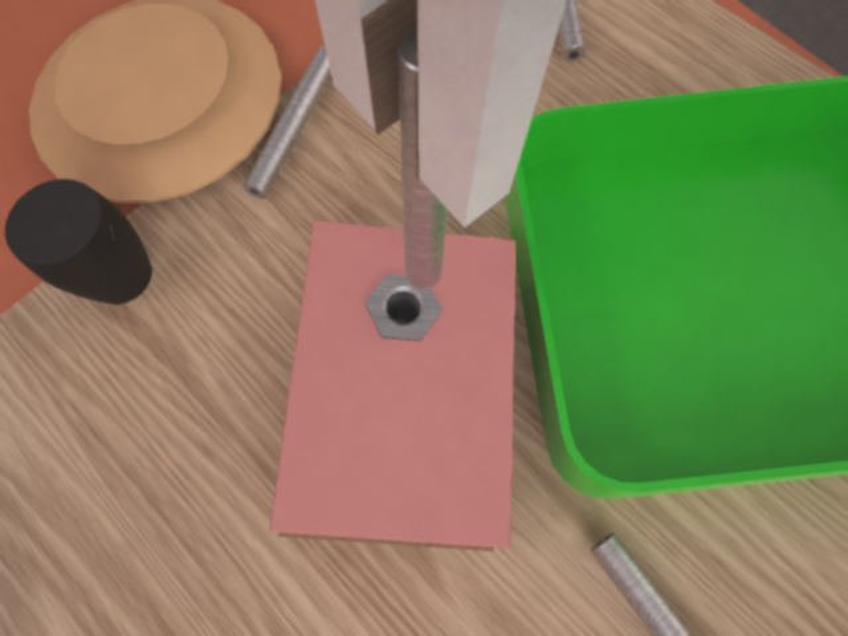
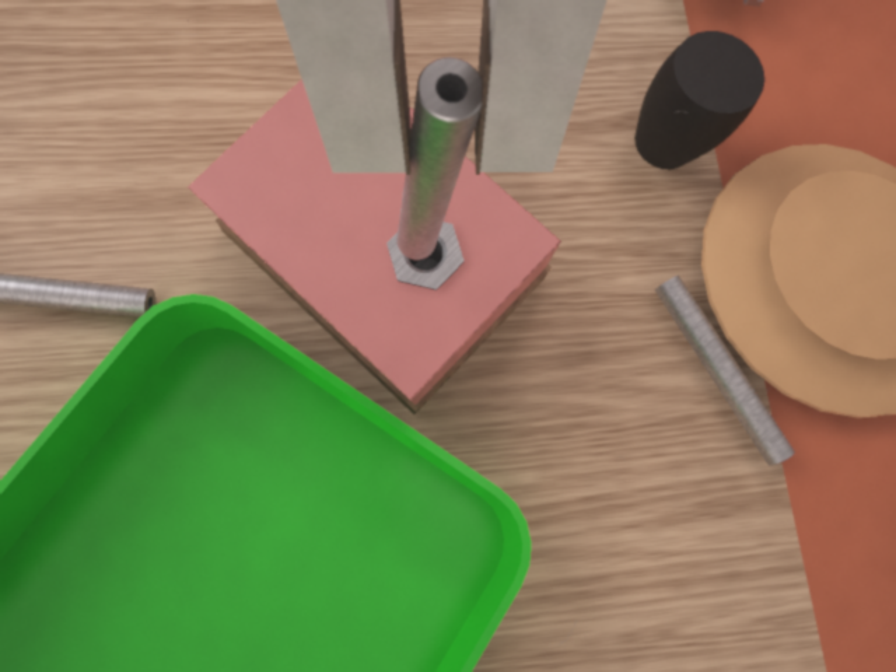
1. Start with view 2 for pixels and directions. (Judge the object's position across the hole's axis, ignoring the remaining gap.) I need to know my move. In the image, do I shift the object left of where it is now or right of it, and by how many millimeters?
Right of it, 2 mm
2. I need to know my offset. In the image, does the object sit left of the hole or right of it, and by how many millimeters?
Left of it, 2 mm
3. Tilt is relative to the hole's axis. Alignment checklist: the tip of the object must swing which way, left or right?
right
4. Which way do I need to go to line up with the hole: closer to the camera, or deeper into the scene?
Deeper into the scene.
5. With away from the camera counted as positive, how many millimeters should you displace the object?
3 mm
